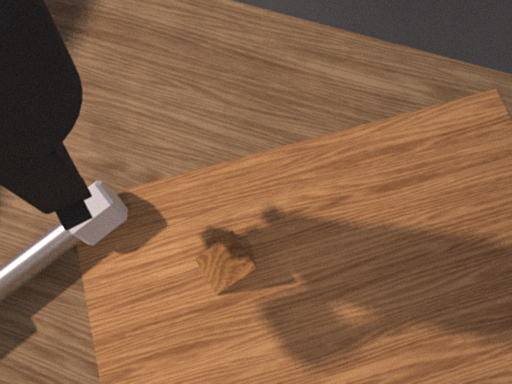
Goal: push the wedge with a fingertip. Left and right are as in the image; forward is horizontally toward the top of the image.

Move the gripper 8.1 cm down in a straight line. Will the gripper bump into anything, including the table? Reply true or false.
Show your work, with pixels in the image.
Path of the gripper's tip: [78, 191] to [120, 209]
Height above the table: 8.4 cm to 0.3 cm
After 4.3 cm, a finger hits the dumbbell at [110, 205].
Answer: true
